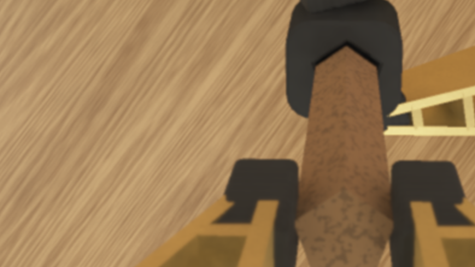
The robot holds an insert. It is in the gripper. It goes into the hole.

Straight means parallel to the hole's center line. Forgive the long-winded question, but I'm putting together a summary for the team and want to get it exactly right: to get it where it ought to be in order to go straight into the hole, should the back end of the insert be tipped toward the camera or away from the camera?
Away

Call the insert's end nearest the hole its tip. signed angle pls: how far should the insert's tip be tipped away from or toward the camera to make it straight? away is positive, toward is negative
-7°

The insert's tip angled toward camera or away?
away
